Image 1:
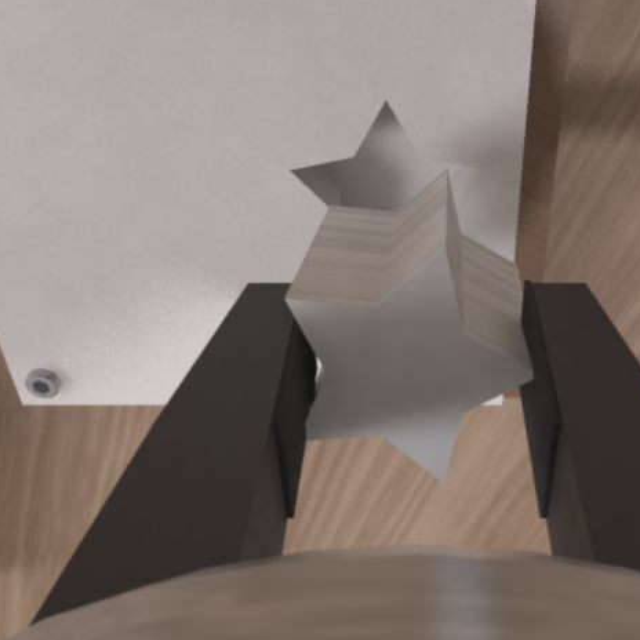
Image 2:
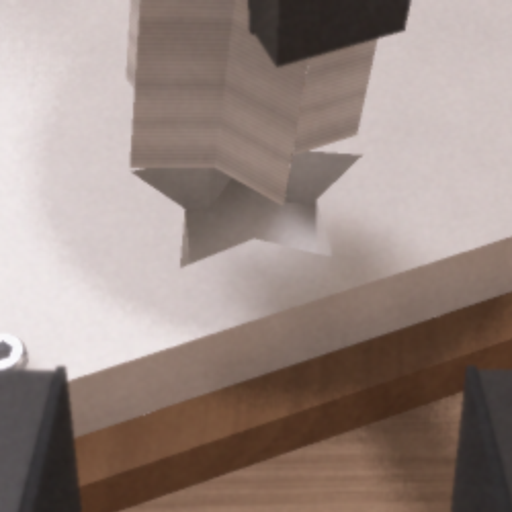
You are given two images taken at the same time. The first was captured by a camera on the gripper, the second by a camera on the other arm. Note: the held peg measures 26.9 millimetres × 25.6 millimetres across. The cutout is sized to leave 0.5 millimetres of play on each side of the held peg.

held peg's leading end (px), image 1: [414, 264]
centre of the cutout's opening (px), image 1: [388, 199]
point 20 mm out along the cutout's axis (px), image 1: [383, 267]
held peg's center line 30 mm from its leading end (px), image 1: [403, 360]
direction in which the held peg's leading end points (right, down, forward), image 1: [0.04, -0.45, 0.89]
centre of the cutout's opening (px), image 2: [249, 189]
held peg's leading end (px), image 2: [231, 127]
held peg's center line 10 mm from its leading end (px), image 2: [242, 46]
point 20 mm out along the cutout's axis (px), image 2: [242, 50]
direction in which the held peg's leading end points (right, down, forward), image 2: [-0.13, 0.64, 0.76]
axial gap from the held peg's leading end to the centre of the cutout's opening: 13.6 mm
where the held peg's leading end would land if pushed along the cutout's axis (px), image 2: [237, 218]
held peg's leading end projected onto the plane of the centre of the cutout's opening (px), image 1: [415, 218]
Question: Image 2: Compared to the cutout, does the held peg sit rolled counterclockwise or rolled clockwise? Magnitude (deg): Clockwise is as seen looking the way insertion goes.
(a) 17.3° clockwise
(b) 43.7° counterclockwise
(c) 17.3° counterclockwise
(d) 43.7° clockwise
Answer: a
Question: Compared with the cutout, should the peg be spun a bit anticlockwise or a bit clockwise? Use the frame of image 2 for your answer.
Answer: anticlockwise
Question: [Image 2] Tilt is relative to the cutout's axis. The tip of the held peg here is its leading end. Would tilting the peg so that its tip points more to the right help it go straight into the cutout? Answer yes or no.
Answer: yes
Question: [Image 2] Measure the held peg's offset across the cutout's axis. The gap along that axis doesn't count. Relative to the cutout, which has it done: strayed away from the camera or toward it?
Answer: toward
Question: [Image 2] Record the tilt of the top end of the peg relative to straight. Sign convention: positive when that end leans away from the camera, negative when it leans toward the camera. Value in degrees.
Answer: 5.7°
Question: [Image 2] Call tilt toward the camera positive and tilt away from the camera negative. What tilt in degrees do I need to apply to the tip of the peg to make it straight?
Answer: -5.7°
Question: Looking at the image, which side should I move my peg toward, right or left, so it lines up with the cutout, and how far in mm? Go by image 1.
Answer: Left, 4.2 mm
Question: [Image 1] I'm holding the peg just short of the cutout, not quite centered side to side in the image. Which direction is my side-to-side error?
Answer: Rightward.
